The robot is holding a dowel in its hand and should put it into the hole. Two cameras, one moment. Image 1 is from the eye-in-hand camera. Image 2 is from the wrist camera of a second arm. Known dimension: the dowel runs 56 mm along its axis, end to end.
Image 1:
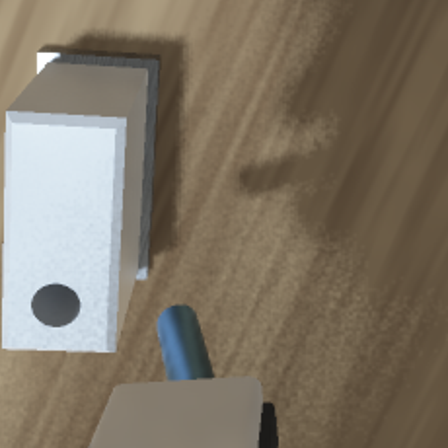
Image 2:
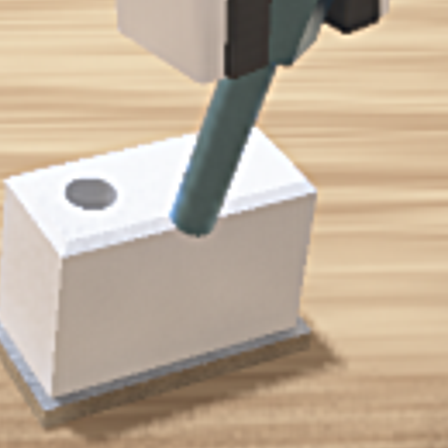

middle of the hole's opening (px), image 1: (56, 305)
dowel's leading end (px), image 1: (177, 323)
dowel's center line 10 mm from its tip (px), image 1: (185, 357)
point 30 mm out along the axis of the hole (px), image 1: (8, 419)
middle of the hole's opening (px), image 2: (91, 193)
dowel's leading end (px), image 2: (192, 218)
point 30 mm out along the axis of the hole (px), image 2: (105, 38)
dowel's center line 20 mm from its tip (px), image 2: (226, 127)
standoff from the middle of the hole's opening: 10.9 mm
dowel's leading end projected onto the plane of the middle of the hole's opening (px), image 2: (185, 274)
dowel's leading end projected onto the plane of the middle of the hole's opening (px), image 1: (183, 288)

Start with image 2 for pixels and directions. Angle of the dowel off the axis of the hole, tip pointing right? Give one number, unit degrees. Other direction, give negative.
-9

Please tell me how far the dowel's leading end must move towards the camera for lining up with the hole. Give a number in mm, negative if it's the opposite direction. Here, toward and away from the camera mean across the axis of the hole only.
-17.3

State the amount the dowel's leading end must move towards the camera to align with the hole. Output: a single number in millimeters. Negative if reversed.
-17.3

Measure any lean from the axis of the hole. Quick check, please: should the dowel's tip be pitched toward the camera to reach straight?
Yes

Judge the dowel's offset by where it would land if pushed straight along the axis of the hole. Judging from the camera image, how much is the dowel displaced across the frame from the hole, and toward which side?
16.3 mm toward the right

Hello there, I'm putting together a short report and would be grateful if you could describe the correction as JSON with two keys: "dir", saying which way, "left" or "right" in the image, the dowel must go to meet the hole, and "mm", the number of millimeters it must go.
{"dir": "left", "mm": 16.3}

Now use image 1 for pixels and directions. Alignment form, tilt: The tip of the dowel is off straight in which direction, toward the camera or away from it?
The tip is off straight by 5° away from the camera.

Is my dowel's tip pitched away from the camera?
Yes.
